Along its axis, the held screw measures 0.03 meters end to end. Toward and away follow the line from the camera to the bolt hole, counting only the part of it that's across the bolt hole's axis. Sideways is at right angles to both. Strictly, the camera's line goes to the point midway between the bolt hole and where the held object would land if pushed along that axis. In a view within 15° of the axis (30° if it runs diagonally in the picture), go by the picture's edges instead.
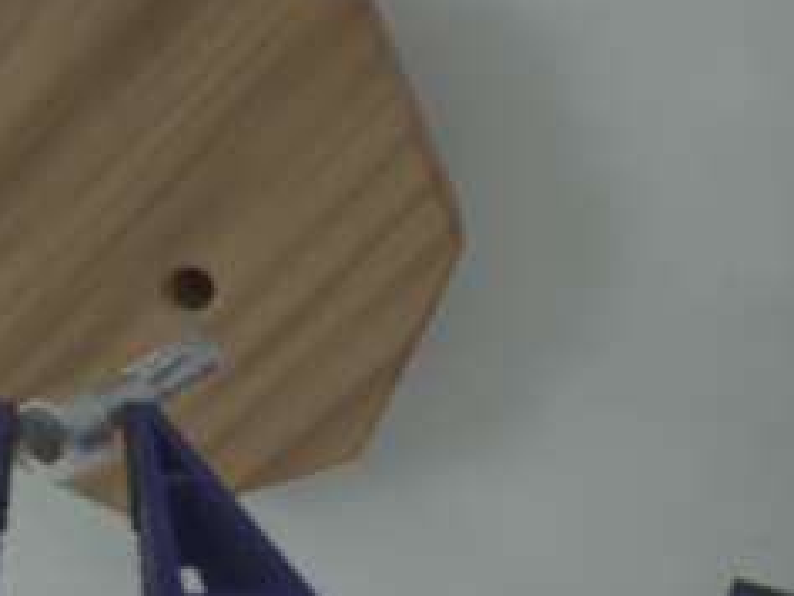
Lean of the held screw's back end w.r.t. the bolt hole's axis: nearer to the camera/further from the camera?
further

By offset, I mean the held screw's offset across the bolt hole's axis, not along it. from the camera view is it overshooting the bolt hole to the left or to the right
to the right

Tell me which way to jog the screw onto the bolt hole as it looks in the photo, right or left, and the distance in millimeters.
Left, 5.0 millimeters

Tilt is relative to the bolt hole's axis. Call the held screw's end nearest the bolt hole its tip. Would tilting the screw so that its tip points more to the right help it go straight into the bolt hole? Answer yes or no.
no
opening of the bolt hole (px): (191, 292)
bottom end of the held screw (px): (200, 355)
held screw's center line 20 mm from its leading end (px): (102, 411)
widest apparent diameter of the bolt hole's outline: 47 px
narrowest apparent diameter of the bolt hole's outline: 43 px
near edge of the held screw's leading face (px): (209, 337)
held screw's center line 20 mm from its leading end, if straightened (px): (166, 424)
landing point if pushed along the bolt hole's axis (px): (228, 299)
